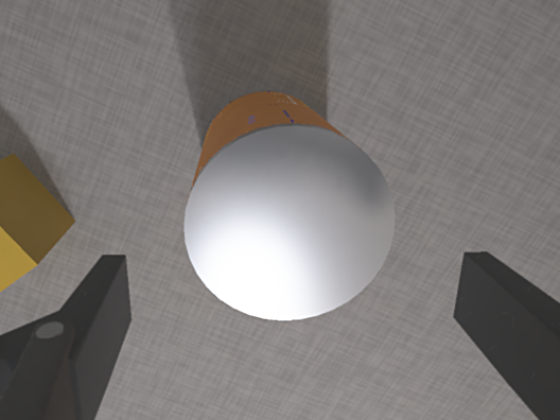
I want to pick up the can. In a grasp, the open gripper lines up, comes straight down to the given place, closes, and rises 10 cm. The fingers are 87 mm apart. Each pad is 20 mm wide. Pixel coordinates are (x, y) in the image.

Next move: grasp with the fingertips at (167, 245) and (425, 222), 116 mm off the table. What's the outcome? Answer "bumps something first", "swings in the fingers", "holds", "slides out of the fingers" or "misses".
misses
